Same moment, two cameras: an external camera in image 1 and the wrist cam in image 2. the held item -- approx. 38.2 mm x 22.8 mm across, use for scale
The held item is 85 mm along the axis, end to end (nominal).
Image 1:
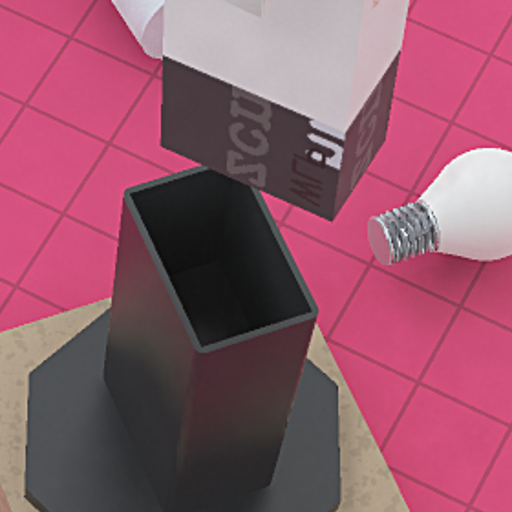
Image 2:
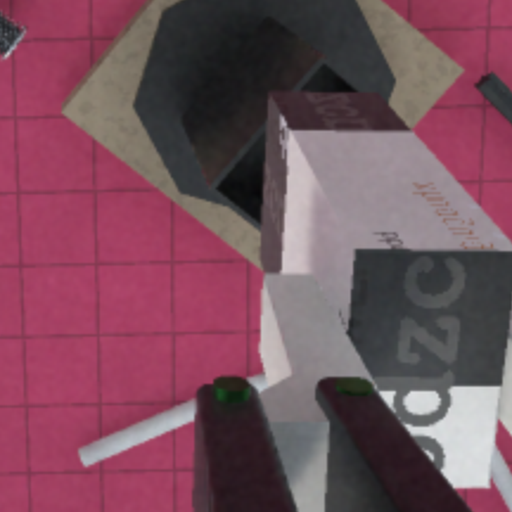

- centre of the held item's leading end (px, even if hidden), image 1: (272, 145)
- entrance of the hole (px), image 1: (219, 251)
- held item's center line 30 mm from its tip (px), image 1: (282, 44)
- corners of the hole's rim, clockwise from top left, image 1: (129, 193), (237, 160), (312, 311), (201, 347)
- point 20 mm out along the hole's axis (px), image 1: (229, 199)
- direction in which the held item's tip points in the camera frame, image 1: [0.07, 0.47, 0.88]
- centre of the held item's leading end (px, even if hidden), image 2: (316, 177)
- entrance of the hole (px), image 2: (307, 157)
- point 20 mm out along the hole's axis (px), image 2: (324, 178)
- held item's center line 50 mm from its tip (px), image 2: (370, 273)
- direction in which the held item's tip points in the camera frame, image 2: [0.03, -0.29, 0.96]
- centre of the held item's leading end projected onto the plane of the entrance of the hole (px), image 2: (286, 138)
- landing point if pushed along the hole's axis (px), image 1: (251, 243)
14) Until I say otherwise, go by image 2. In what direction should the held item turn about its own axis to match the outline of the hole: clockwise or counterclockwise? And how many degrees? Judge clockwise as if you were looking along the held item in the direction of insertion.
clockwise, 38°
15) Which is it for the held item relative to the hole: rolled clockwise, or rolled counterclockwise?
counterclockwise
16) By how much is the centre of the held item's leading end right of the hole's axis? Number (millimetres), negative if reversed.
-5.4
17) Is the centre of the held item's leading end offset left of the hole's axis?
yes
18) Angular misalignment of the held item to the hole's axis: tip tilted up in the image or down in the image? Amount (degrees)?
up, 5°
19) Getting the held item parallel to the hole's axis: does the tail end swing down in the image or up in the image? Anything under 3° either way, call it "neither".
up
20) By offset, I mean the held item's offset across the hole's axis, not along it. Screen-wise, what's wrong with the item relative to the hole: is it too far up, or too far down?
It's too far up on the screen.
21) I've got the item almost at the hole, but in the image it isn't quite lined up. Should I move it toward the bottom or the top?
bottom
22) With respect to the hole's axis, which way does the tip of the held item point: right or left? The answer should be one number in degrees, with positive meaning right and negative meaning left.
1
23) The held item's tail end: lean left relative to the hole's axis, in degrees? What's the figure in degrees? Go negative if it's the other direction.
1
